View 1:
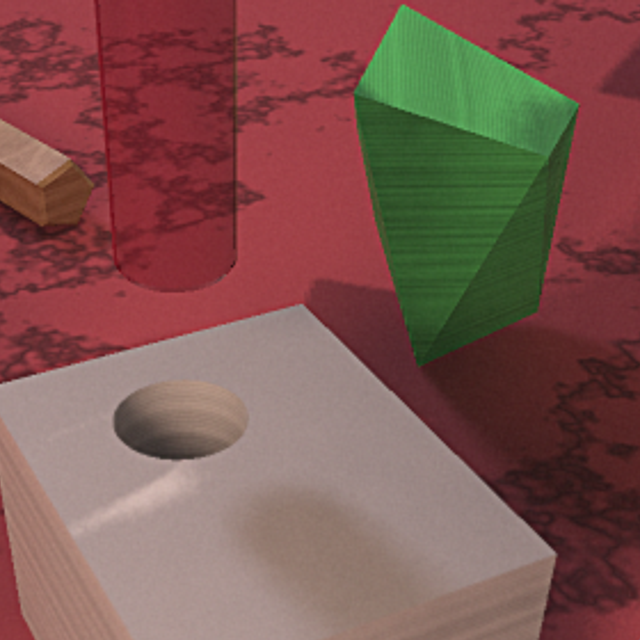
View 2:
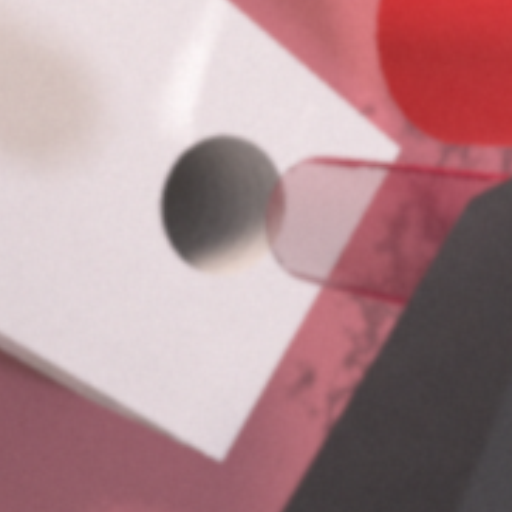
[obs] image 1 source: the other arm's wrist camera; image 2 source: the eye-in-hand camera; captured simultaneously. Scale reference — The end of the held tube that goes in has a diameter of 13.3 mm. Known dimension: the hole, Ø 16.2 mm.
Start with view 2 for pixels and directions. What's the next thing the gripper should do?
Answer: It's lined up and straight, so guide it straight in.
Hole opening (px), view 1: [180, 418]
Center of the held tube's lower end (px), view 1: [175, 264]
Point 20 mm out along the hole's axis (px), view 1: [173, 267]
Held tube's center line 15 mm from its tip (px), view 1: [170, 129]
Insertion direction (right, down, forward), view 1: [0.01, 0.75, 0.66]
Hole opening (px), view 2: [224, 205]
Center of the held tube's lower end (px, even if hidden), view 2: [317, 219]
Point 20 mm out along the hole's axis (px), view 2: [317, 221]
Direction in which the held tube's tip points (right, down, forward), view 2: [-0.59, -0.17, 0.79]
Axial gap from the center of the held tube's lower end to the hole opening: 21 mm
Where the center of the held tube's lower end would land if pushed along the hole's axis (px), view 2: [221, 203]
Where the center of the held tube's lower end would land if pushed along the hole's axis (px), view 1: [182, 420]

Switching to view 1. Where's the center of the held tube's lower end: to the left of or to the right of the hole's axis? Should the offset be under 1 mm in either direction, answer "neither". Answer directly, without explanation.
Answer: neither
